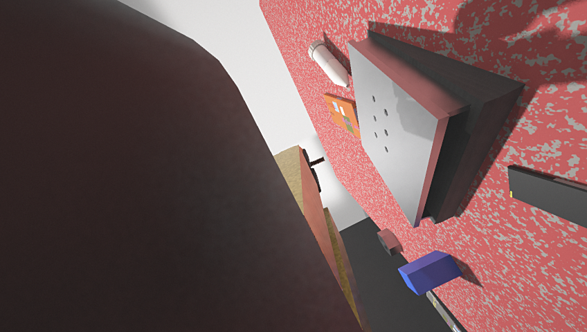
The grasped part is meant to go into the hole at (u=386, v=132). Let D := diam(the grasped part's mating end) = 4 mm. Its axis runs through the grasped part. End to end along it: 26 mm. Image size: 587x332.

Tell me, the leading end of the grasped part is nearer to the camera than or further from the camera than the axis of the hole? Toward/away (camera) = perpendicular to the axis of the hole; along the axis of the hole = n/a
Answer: nearer
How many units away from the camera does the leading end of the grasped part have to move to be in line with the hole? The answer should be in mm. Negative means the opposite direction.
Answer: 11.6
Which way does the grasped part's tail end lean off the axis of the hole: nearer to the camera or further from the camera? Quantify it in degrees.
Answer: Unclear from this view: probably between 24° nearer and 15° further. I'd look again from closer, or from another side.
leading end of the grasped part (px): (324, 158)
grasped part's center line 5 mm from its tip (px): (317, 161)
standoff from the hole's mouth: 46.8 mm
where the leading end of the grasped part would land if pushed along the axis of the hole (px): (392, 132)
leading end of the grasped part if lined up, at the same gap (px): (323, 156)
